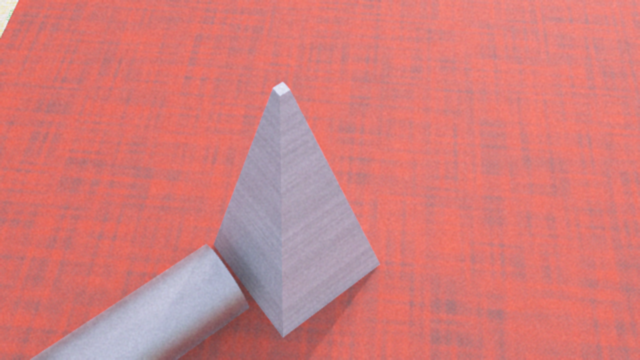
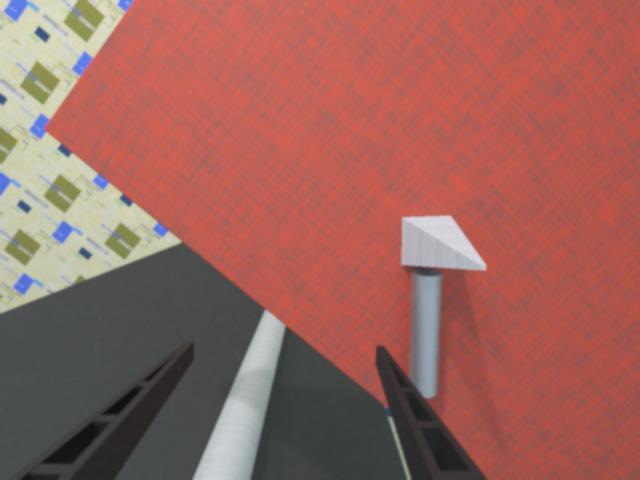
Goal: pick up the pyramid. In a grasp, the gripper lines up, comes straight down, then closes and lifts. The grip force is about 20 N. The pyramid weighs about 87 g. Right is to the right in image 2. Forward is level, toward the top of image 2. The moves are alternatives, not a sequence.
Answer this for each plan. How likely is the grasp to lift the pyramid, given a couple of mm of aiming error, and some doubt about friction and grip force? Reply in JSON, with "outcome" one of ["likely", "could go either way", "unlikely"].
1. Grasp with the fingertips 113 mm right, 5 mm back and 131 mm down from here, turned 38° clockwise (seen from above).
{"outcome": "unlikely"}
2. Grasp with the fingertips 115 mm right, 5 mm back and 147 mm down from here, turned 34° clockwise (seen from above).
{"outcome": "unlikely"}
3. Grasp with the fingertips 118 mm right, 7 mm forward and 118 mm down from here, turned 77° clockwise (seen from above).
{"outcome": "likely"}
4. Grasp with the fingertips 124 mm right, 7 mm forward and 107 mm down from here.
{"outcome": "likely"}
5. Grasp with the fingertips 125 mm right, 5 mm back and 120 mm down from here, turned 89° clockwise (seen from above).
{"outcome": "likely"}
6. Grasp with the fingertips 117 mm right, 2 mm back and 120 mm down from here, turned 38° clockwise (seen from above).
{"outcome": "unlikely"}
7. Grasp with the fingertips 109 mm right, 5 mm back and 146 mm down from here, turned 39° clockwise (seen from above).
{"outcome": "unlikely"}
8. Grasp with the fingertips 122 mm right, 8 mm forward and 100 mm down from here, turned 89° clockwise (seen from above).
{"outcome": "likely"}
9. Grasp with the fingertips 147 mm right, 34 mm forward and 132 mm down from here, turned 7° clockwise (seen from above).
{"outcome": "unlikely"}
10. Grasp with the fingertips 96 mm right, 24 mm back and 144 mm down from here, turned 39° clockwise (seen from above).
{"outcome": "unlikely"}
